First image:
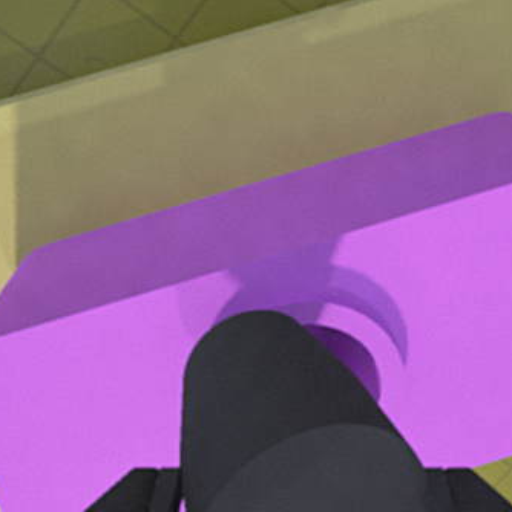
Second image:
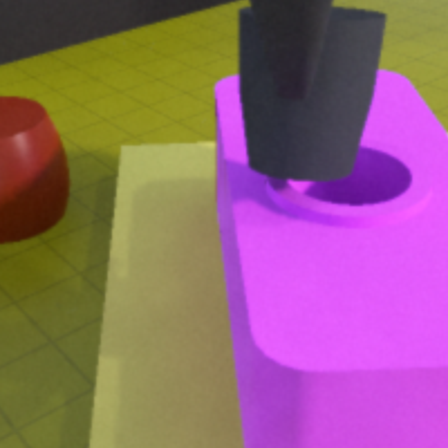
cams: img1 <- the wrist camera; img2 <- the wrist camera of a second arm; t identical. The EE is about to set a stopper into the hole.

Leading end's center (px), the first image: (250, 370)
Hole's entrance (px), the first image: (303, 394)
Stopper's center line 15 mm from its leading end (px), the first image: (279, 439)
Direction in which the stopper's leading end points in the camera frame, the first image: [-0.32, -0.26, 0.91]
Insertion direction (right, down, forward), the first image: [-0.11, -0.27, 0.96]
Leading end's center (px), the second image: (299, 165)
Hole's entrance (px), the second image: (347, 172)
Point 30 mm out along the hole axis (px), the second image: (360, 32)
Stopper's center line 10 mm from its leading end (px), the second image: (303, 116)
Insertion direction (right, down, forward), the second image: [0.04, 0.85, 0.52]
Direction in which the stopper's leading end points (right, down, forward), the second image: [-0.02, 0.94, 0.34]
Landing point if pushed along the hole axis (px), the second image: (298, 189)
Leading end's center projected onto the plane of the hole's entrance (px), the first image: (249, 349)

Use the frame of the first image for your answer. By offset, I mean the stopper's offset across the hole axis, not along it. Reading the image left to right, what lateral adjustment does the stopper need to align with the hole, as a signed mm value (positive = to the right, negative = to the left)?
+7.8 mm

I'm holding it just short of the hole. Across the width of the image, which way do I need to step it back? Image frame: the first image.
To the right.

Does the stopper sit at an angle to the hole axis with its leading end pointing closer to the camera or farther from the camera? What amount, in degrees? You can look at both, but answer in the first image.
1.3° closer

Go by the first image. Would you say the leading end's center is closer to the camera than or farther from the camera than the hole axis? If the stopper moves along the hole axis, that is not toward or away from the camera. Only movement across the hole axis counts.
Closer

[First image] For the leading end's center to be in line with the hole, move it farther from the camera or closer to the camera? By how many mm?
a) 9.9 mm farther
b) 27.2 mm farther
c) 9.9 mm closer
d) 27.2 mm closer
a

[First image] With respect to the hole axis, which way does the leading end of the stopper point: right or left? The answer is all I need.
Left

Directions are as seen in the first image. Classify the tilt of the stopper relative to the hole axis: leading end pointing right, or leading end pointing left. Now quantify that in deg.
11.8° left
